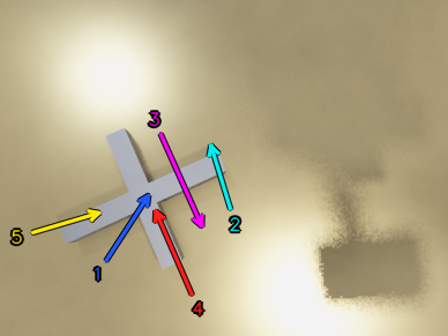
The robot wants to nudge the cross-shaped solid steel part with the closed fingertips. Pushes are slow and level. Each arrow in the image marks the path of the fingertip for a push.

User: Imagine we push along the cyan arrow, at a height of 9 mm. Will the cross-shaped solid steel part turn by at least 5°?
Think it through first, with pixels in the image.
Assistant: The push goes from [230, 208] to [211, 145].
In the image, it goes mostly up.
The center of mass is at [145, 197].
The push's line passes right of the center of mass.
Pushing up, right of the center of mass, turns it counterclockwise.
Answer: Yes
